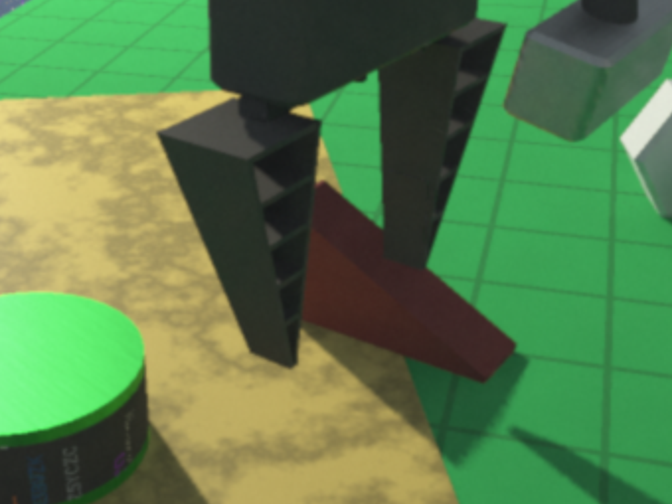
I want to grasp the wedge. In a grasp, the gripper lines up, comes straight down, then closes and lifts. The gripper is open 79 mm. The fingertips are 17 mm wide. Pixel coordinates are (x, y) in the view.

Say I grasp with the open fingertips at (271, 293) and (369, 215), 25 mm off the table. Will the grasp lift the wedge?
Yes
